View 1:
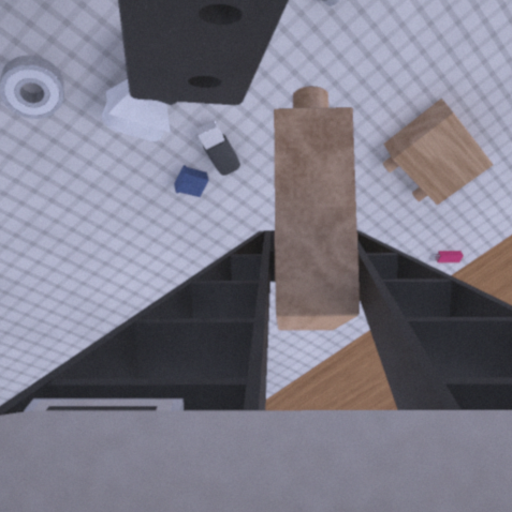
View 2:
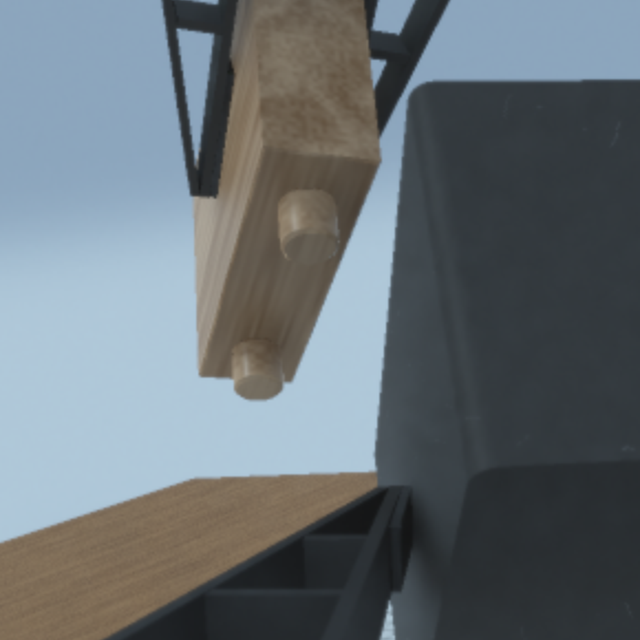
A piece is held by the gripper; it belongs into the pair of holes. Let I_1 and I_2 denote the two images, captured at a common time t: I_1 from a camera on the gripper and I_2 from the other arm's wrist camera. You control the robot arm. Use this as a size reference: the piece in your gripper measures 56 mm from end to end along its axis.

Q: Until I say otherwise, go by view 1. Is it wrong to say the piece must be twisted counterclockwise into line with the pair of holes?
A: Yes
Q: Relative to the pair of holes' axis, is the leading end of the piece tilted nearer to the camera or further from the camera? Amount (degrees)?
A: Further, 5°
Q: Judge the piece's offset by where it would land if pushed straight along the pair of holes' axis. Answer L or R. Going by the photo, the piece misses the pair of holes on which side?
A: R
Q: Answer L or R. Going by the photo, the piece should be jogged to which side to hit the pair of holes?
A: L
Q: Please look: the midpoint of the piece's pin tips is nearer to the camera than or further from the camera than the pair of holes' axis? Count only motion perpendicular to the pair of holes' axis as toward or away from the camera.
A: Further
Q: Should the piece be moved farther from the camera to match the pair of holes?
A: No
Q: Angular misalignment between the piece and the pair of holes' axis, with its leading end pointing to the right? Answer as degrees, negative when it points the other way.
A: -1
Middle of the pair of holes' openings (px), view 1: [211, 52]
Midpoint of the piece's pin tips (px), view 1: [306, 124]
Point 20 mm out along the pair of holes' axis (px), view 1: [210, 132]
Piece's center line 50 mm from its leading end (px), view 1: [310, 303]
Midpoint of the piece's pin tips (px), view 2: [282, 325]
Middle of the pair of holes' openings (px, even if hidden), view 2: [473, 311]
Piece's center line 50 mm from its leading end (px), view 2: [267, 93]
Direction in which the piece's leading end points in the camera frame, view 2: [0.11, 0.89, -0.43]
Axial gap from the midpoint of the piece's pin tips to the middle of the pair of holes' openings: 11.8 mm
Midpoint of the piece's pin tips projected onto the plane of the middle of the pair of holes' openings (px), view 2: [286, 383]
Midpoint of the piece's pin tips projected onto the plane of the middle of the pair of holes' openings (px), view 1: [307, 83]
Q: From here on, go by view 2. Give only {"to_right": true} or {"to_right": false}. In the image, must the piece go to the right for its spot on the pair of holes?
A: {"to_right": true}
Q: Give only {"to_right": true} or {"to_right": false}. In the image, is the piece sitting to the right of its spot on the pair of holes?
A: {"to_right": false}
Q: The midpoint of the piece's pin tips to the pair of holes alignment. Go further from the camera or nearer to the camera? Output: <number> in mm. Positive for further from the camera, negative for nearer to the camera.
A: -12.6
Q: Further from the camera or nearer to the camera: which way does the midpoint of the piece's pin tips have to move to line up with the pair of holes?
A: Nearer
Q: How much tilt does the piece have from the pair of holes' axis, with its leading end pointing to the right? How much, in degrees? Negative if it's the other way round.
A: -1
